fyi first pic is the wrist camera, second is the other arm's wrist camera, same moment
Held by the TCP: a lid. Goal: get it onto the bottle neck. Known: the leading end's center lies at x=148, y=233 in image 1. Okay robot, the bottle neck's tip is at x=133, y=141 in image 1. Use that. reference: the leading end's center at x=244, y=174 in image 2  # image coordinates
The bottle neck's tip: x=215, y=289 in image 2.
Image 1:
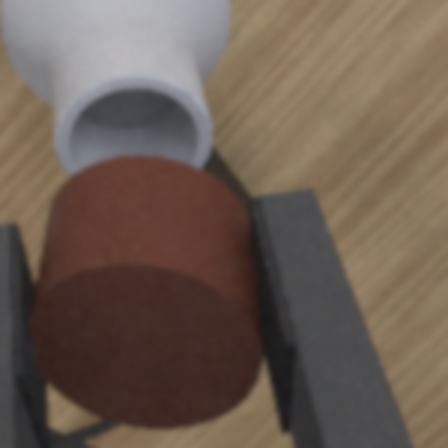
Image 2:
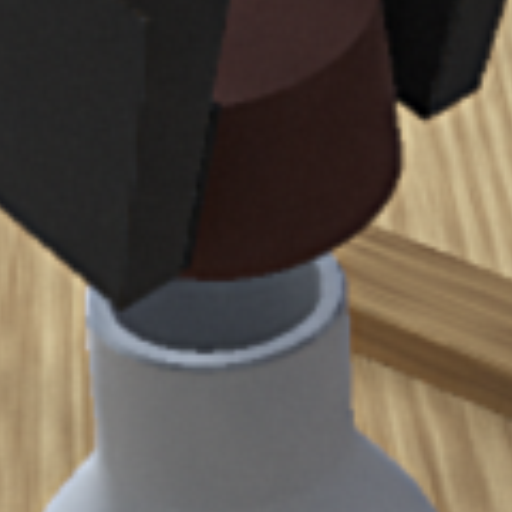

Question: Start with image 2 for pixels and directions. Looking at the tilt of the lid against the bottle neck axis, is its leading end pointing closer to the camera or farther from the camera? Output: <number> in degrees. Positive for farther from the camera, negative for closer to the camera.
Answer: 7

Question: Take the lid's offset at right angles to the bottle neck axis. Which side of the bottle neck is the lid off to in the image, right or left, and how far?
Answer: Right, 3 mm

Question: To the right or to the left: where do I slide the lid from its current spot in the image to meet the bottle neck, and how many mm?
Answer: To the left, 3 mm

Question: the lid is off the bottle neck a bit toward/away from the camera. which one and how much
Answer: toward, 3 mm

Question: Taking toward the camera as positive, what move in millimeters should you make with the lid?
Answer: -3 mm
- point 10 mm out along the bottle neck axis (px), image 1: x=141, y=190

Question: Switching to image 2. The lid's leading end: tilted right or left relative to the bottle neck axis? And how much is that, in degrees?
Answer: 6° right

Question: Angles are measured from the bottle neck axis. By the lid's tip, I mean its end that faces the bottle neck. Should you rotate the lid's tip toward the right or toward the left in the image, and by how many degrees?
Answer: Toward the left, 6°
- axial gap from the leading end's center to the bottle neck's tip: 13 mm
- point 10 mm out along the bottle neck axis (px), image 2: x=209, y=191
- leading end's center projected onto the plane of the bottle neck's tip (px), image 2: x=252, y=306
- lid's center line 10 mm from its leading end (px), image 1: x=145, y=296
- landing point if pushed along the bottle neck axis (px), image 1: x=137, y=164

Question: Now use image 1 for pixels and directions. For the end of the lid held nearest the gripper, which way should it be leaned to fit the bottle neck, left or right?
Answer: right

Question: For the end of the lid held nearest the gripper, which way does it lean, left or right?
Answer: left
